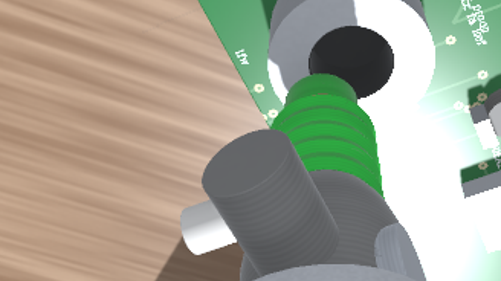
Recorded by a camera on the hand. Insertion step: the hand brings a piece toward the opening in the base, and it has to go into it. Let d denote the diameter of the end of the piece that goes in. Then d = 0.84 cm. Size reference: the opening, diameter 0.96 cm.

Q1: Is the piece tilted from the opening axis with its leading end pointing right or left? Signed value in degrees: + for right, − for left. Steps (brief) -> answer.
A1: Leading end at (321,103)
20 mm back along its center line: (325,223)
If it were straight, that would be at (325,223)
The difference has a component of 0.0 px right
At about 10.84 px/mm, that's 0.0 / 10.84 = 0.0 mm
Its tail end leans asin(0.0 / 20) = 0° that way
Final answer: 0
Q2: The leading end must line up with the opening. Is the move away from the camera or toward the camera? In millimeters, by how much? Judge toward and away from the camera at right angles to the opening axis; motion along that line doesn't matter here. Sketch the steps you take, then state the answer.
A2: Leading end at (321,103), opening at (351,63)
Gap along the axis ≈ 2.4 mm
Pushed straight in, it lands at (320,92)
Its miss has a component of 26.1 px away from the camera
Scale that way ≈ 7.35 px/mm
Offset = 26.1 / 7.35 = 3.6 mm
Final answer: toward, 3.6 mm
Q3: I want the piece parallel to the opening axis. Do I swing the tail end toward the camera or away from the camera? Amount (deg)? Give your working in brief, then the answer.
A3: If it were straight, the piece would be seen about 33° from end-on
It's seen about 33° from end-on
Its tail end leans 33 - 33 = 0°
Final answer: 0°
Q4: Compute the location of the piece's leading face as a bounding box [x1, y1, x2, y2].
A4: [286, 73, 355, 131]
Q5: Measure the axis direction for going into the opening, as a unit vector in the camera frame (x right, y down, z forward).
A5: [-0.03, -0.49, 0.87]
